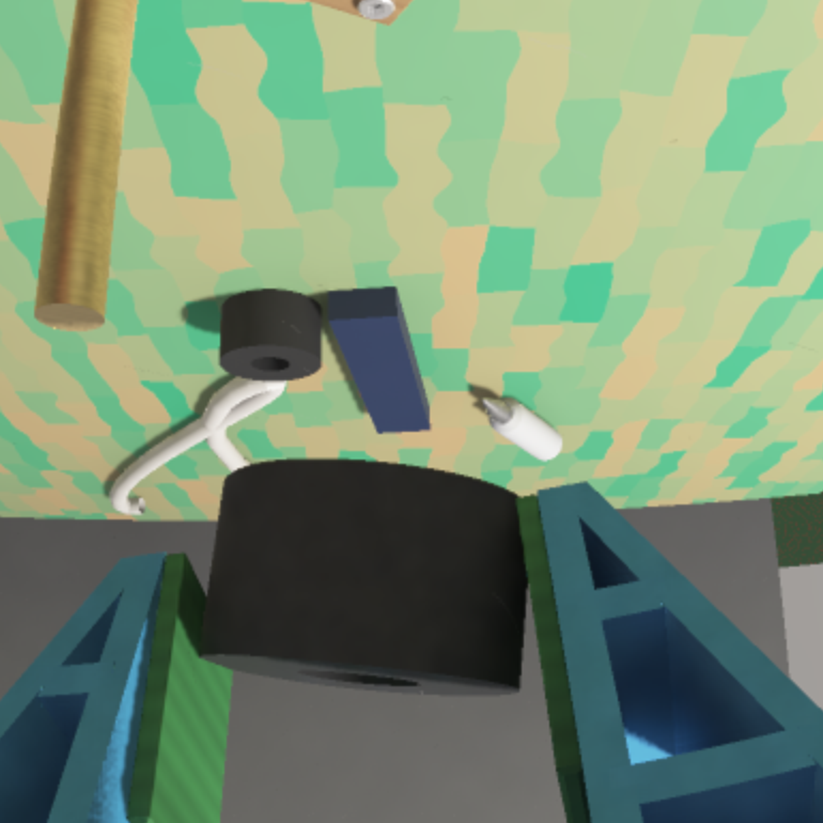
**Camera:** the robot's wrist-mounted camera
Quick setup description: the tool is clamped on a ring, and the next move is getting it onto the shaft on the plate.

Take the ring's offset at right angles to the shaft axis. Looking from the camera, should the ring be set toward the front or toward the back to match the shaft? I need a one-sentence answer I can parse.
It should be set toward the back.

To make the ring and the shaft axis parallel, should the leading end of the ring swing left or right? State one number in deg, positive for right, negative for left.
-7

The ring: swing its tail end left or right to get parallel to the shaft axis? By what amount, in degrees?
Right, 7°

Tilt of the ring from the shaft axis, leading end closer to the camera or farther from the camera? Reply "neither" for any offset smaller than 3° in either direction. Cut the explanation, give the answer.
neither

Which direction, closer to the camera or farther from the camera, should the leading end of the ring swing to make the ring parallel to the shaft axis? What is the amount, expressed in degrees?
Farther, 2°
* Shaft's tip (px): [69, 317]
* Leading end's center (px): [377, 500]
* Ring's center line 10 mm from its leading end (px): [365, 619]
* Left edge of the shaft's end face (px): [34, 315]
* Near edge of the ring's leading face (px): [403, 463]
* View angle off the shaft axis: 68°
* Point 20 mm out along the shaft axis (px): [52, 510]
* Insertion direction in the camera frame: [-0.01, -0.88, 0.48]
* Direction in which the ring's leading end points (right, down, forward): [0.11, -0.88, 0.46]
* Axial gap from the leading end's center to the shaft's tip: 22 mm
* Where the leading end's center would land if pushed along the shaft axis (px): [373, 258]
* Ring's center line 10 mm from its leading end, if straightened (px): [380, 620]
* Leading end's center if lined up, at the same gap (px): [51, 530]
